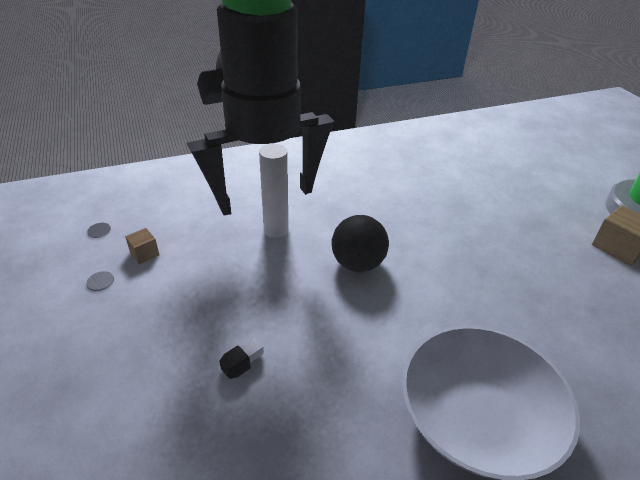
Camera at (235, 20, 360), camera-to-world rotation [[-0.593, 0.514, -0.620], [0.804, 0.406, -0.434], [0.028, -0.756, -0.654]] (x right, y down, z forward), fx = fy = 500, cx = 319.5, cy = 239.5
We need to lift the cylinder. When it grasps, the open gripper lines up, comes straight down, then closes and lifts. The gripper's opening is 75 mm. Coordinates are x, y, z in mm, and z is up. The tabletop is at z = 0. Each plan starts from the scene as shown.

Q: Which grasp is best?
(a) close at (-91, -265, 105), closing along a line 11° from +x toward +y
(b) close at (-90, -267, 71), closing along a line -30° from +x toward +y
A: (b)
